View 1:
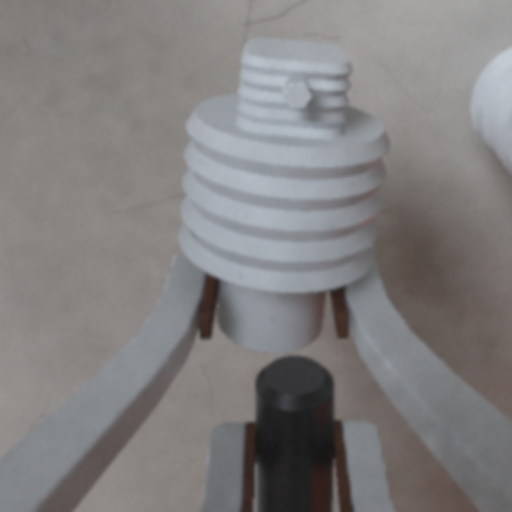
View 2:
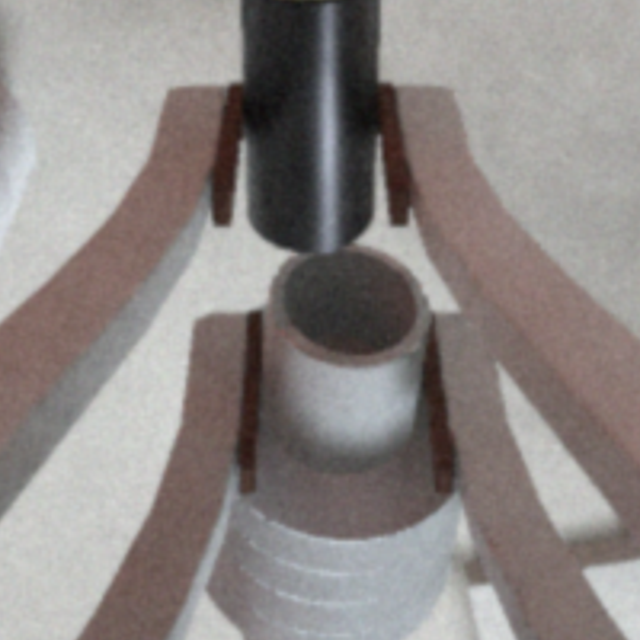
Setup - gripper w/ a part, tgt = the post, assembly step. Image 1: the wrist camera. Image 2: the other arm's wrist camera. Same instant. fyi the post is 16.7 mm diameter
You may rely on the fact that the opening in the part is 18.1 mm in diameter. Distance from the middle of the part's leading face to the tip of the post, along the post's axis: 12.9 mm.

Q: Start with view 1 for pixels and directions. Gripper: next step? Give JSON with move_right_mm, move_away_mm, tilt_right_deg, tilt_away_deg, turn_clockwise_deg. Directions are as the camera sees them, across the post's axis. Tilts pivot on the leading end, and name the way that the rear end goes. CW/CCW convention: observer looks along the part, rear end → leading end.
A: {"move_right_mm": 5.2, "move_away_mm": 1.0, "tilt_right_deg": -5, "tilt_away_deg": 2, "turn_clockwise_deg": 0}
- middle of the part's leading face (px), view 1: (269, 320)
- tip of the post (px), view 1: (294, 374)
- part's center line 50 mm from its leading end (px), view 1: (293, 81)
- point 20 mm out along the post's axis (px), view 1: (294, 285)
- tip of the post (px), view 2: (310, 217)
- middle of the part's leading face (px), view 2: (349, 299)
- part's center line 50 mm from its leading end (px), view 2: (313, 562)
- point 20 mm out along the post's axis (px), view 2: (310, 333)
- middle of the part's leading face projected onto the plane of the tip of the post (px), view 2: (351, 223)
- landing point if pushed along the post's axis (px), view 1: (269, 377)
